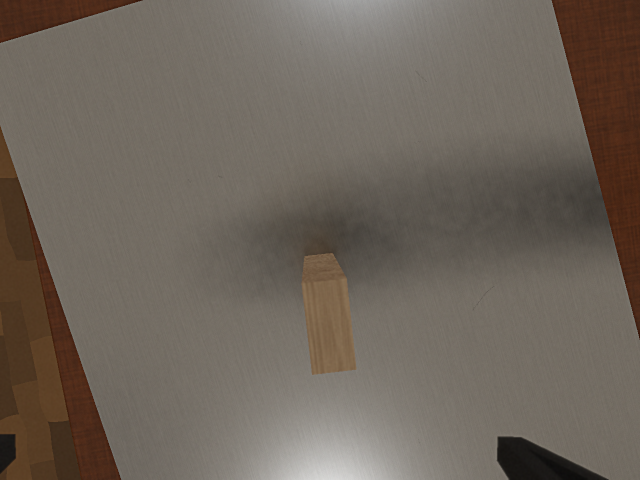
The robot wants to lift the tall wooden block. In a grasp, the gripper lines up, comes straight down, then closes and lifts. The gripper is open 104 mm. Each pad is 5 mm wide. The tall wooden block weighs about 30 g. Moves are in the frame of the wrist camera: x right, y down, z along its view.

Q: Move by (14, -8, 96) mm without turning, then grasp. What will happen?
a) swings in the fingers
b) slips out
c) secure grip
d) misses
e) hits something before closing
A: c
